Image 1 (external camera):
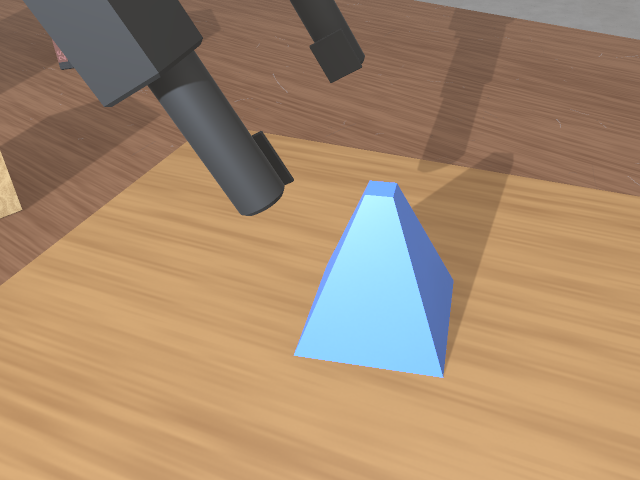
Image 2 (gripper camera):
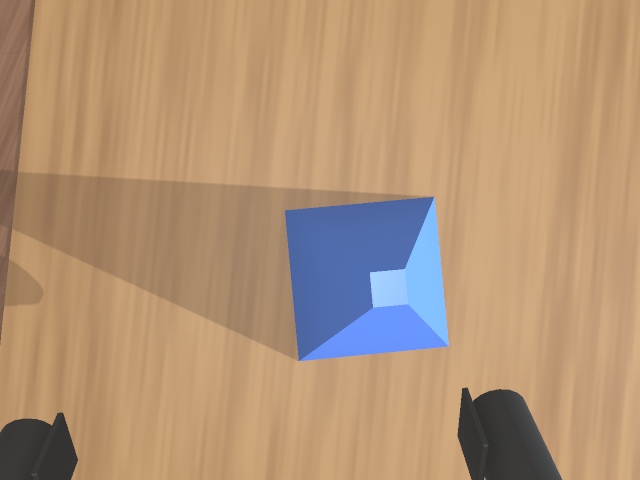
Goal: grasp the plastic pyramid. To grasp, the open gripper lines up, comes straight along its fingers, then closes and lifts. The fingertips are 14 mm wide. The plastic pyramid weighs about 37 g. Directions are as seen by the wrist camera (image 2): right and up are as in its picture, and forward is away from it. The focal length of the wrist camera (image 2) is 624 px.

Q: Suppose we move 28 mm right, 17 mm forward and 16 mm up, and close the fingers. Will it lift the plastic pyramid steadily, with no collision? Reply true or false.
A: false
